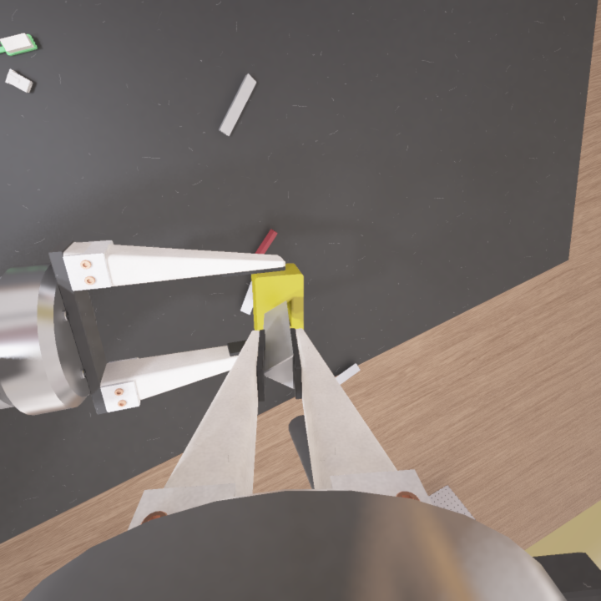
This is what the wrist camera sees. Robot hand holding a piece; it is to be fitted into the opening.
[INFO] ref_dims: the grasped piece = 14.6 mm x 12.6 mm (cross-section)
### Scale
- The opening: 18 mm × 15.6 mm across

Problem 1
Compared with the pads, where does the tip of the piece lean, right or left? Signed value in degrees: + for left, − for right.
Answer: 0

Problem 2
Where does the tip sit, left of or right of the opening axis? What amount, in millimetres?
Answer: Left, 1.8 mm

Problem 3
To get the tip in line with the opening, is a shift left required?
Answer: No

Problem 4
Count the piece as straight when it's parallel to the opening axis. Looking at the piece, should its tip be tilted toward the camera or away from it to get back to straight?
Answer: toward

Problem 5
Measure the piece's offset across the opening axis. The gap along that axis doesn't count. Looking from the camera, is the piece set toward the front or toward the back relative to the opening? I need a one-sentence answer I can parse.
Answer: It is set toward the front.

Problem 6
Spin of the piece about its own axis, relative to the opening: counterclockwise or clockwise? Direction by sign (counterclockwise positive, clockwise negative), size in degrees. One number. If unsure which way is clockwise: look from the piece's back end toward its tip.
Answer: 0

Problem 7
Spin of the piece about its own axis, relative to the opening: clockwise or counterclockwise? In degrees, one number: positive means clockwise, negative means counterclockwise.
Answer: 0

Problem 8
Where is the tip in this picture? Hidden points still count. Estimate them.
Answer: (279, 312)

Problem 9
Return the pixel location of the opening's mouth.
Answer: (283, 315)

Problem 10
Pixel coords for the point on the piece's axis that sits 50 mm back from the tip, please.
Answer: (281, 353)

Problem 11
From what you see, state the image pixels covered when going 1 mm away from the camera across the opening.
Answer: 1.5

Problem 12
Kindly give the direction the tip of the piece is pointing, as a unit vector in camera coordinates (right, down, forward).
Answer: [-0.08, -0.29, 0.95]

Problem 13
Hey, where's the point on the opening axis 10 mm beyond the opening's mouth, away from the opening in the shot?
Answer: (287, 322)

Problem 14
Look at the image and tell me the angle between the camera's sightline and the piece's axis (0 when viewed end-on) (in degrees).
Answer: 20°

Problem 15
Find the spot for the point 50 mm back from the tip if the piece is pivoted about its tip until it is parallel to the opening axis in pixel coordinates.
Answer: (300, 363)

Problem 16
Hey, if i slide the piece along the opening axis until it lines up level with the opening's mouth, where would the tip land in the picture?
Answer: (276, 306)
